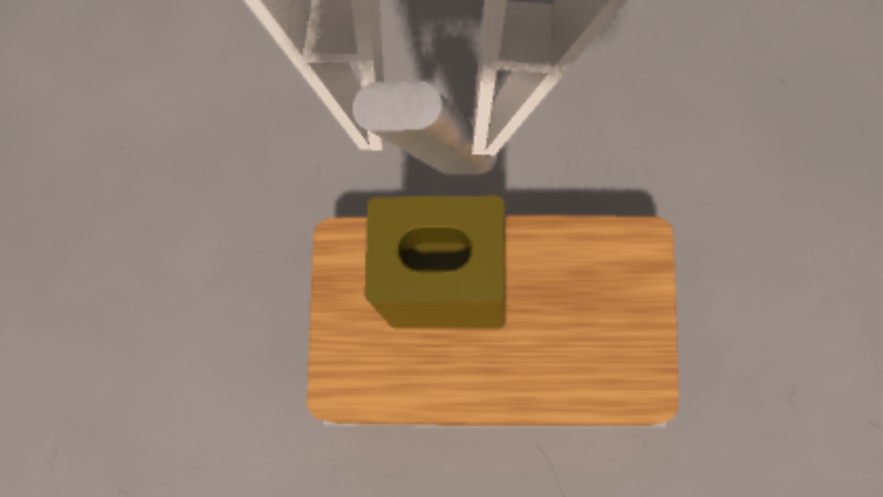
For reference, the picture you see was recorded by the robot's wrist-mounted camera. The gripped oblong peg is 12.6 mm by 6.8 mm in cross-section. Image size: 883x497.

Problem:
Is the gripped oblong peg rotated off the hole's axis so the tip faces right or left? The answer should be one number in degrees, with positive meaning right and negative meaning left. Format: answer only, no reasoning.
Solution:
10
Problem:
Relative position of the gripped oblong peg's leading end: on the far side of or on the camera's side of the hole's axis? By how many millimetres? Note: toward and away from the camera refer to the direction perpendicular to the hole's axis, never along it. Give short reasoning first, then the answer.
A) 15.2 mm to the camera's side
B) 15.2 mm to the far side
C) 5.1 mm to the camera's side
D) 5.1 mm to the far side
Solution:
Tip at [464, 156], hole at [434, 248]
Gap along the axis ≈ 5.1 mm
Pushed straight in, it lands at [466, 165]
Its miss has a component of 72.9 px away from the camera
Scale that way ≈ 4.8 px/mm
Offset = 72.9 / 4.8 = 15.2 mm
Final answer: B
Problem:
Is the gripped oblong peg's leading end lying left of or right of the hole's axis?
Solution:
Right
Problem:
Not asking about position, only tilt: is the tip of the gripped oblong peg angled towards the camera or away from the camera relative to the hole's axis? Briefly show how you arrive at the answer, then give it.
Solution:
Tip at [464, 156]
50 mm back along its center line: [399, 108]
If it were straight, that would be at [444, 36]
The difference has a component of 54.7 px towards the camera
At about 6.32 px/mm, that's 54.7 / 6.32 = 8.7 mm
Its rear end leans asin(8.7 / 50) = 10° that way, so its tip points away from the camera
Final answer: Away
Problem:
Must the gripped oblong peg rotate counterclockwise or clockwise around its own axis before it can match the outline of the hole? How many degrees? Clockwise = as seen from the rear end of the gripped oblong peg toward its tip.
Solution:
2° counterclockwise
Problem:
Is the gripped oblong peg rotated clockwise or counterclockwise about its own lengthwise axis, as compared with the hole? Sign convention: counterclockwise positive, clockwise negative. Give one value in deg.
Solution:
-2
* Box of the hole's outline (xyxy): [398, 227, 470, 269]
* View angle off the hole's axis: 15°
